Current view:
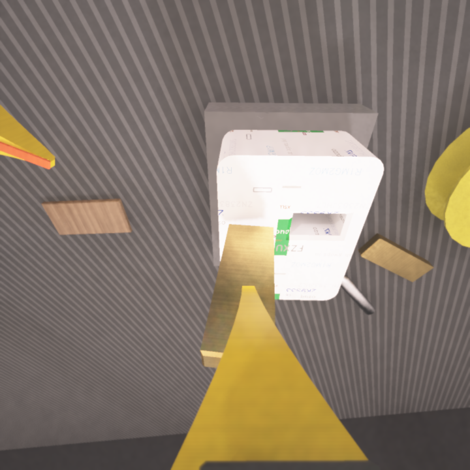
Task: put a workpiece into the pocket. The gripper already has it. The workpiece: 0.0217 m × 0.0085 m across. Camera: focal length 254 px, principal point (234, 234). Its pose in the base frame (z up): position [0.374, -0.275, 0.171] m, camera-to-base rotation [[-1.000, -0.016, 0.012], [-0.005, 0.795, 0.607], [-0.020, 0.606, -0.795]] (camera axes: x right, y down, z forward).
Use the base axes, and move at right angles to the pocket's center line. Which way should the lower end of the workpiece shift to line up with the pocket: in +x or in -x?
-x
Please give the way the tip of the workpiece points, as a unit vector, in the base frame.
[-0.09, -0.01, -1.00]
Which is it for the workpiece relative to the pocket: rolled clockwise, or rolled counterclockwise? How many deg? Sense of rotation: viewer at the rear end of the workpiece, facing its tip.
0 degrees
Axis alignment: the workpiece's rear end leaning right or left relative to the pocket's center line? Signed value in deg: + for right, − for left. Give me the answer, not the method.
-5
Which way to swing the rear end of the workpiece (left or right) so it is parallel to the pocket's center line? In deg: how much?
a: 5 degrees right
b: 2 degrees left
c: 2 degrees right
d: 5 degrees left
a
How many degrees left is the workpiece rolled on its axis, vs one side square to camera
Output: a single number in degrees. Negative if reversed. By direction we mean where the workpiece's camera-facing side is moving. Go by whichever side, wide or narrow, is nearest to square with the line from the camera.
+2
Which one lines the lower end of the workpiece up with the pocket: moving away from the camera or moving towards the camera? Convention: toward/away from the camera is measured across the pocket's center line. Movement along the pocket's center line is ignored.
away
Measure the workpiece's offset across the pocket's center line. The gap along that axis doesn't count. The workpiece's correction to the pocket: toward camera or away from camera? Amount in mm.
Away from camera, 10.8 mm.
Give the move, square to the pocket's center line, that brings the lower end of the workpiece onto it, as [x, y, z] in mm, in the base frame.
[-34.6, 0.4, 0.0]
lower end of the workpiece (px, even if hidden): (250, 231)
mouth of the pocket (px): (318, 226)
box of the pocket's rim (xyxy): [289, 215, 348, 237]
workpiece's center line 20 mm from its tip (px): (248, 258)
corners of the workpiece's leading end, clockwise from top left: (231, 224), (271, 227), (270, 237), (231, 235)
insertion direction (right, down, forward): [0.02, -0.61, 0.79]
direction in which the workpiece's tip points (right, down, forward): [0.11, -0.61, 0.79]
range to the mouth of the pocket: 13.7 cm
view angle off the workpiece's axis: 37 degrees
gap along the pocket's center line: 5.3 mm
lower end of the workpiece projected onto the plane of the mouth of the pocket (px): (250, 225)
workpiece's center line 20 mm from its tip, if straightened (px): (252, 258)
